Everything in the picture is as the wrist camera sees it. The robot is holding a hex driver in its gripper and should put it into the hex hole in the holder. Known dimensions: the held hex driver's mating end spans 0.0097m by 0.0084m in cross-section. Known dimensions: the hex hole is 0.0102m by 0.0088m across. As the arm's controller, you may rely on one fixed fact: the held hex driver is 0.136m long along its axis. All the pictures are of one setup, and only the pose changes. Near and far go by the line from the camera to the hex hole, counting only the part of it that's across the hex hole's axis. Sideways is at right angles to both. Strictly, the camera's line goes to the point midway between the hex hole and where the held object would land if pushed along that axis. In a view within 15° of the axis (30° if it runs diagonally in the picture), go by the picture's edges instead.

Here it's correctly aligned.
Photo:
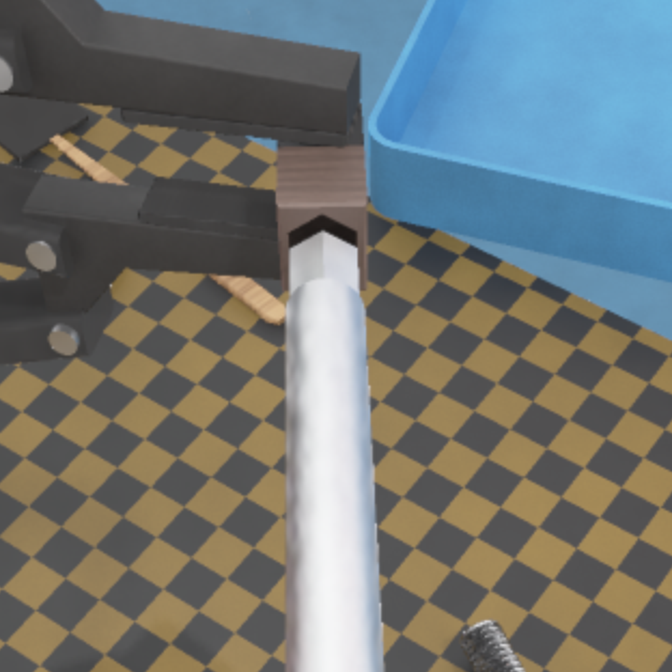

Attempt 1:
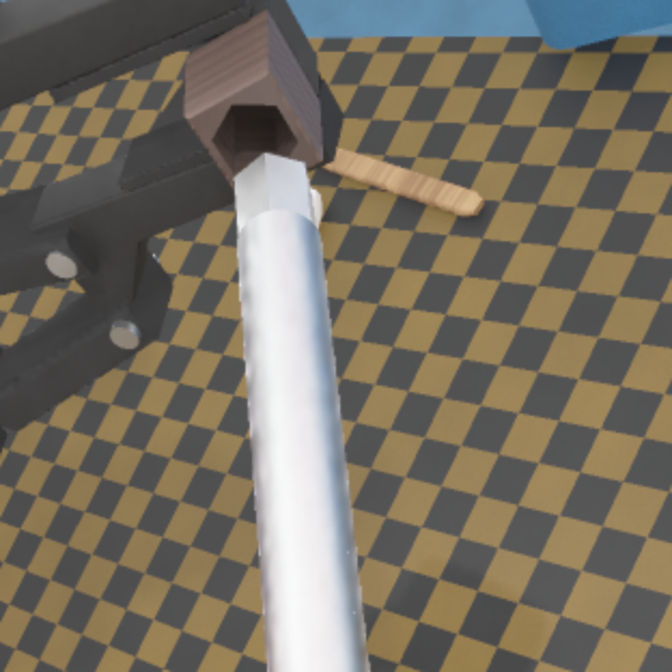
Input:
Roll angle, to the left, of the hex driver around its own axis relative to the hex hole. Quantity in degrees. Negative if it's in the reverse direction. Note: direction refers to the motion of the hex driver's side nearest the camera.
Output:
-18
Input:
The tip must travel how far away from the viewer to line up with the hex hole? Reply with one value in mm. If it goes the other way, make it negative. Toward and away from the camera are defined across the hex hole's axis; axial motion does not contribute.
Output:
-3.2
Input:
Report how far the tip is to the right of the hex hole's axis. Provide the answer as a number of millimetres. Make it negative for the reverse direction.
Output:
2.1
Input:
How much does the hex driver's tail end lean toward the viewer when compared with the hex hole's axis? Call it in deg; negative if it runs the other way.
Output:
-5
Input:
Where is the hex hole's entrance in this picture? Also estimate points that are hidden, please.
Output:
(255, 141)
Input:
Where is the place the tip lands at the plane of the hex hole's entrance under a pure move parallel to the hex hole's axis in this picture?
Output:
(273, 167)

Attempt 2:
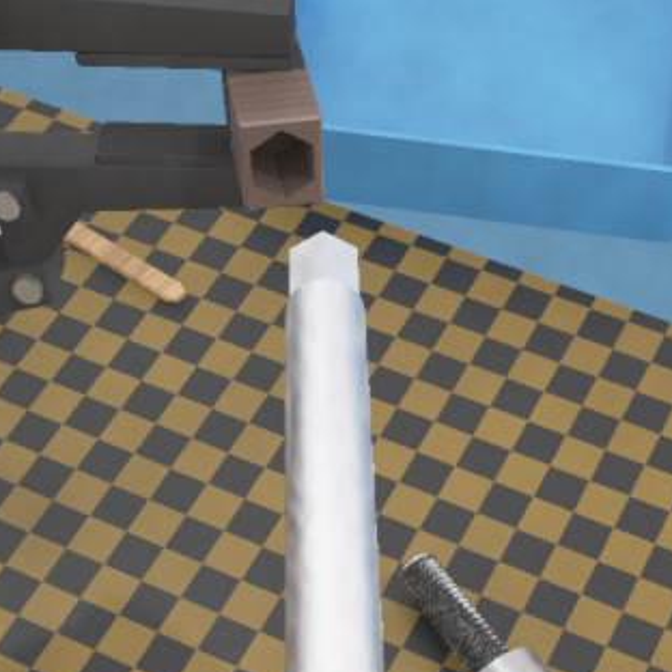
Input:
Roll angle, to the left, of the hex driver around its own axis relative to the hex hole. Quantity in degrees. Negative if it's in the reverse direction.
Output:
0
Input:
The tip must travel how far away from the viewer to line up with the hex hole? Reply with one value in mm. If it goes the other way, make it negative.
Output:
1.1
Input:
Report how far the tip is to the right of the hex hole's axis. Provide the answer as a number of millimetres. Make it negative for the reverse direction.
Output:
1.8
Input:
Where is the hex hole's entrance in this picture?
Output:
(282, 165)
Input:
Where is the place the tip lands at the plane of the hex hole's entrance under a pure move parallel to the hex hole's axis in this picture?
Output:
(293, 154)

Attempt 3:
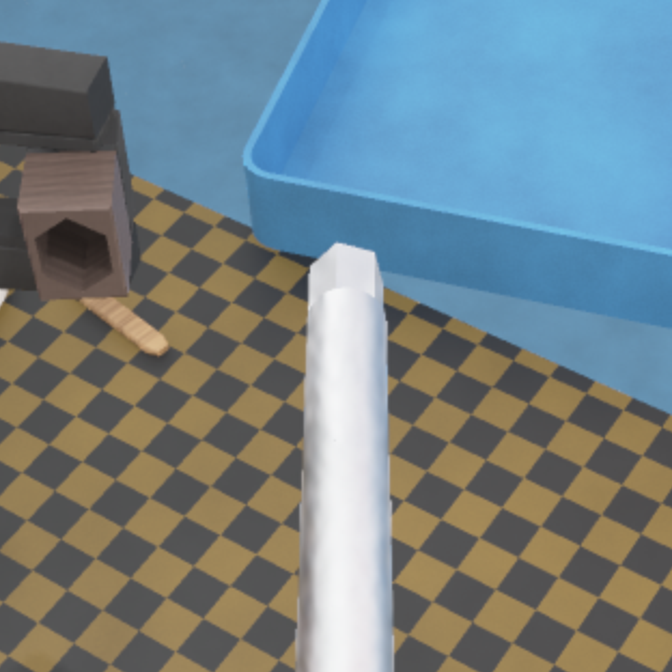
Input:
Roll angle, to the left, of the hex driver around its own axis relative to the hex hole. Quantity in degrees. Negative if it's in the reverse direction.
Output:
14
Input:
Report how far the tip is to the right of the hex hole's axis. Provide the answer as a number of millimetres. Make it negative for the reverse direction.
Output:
34.2
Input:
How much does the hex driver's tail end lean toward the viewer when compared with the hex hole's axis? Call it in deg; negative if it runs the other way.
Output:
-1
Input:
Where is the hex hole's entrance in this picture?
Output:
(74, 255)
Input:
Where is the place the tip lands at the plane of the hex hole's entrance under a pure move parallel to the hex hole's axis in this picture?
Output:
(346, 268)

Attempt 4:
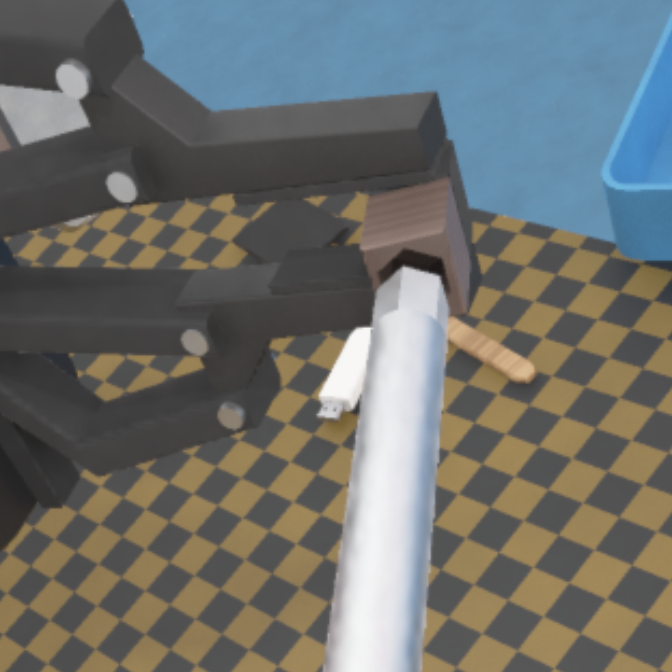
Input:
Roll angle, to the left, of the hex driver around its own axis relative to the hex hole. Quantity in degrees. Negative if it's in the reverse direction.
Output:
0
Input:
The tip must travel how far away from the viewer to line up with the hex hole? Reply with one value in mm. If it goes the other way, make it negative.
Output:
0.1
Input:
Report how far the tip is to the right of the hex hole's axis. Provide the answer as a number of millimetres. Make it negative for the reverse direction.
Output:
0.0
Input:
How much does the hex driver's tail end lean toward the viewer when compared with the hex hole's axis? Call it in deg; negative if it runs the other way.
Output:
0
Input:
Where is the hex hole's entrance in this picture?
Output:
(414, 282)
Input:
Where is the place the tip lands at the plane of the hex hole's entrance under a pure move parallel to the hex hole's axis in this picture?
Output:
(414, 281)

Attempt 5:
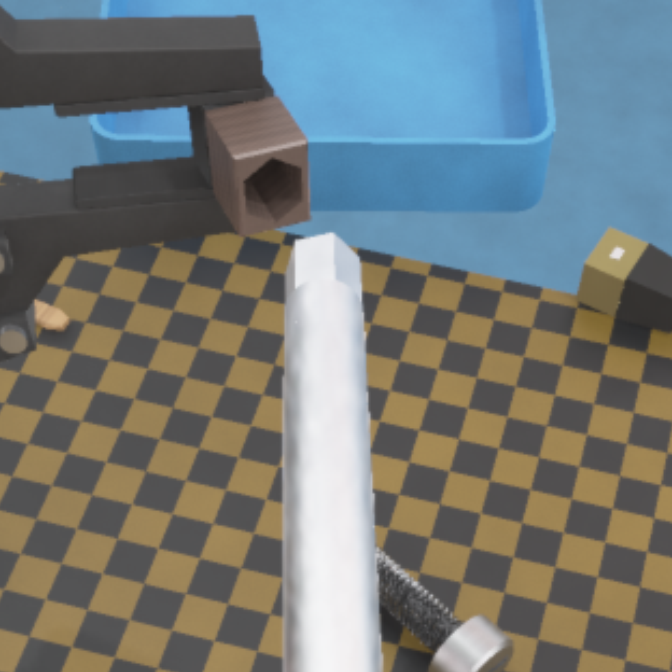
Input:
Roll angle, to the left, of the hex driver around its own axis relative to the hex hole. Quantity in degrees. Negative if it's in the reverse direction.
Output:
-18
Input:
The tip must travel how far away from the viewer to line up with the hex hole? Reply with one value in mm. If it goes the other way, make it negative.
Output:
9.1
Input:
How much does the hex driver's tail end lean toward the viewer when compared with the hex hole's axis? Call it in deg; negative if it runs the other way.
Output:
9
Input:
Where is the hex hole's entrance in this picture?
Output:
(273, 190)
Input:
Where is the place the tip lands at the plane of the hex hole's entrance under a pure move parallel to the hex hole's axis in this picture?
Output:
(245, 141)

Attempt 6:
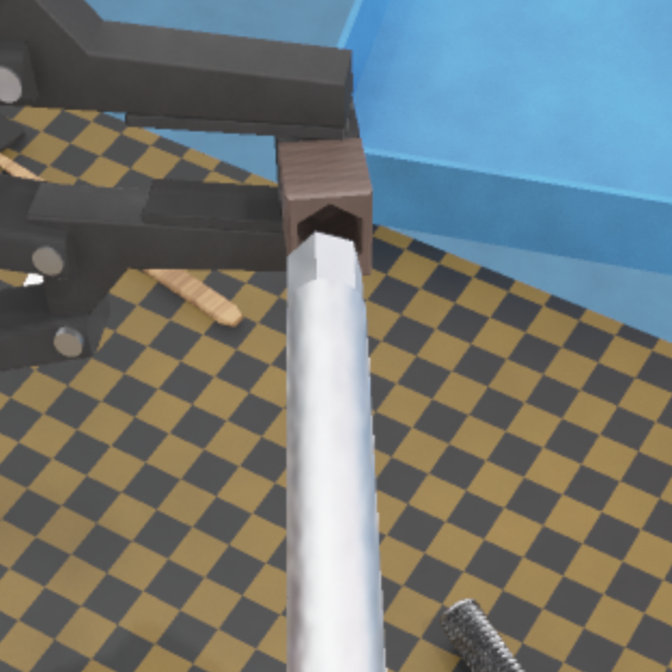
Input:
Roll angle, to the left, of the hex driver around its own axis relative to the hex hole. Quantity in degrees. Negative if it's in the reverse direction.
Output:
13
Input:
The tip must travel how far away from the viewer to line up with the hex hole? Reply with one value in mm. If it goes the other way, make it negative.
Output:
4.1
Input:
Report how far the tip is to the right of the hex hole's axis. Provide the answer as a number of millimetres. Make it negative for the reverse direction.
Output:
-1.3
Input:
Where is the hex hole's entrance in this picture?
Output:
(330, 238)
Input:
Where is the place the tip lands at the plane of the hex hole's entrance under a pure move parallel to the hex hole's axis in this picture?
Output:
(316, 212)

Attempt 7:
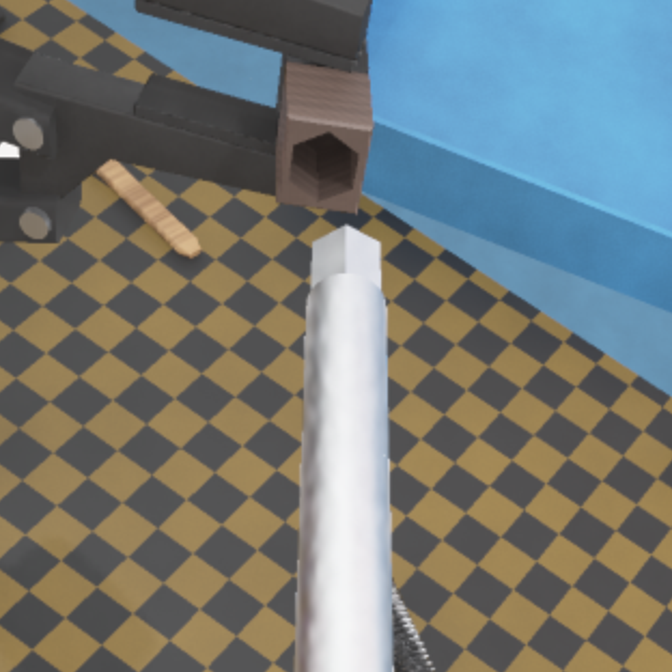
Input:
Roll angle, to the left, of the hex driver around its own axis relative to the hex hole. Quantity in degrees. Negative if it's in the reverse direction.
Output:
10
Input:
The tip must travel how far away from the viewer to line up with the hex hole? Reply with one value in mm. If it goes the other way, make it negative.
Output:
-0.5
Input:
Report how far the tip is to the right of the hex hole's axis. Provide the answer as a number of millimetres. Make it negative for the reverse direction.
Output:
2.4
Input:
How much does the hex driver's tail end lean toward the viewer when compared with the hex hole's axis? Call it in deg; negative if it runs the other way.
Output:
1
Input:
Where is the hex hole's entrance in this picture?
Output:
(323, 167)
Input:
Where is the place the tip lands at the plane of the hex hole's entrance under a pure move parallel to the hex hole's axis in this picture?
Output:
(341, 170)
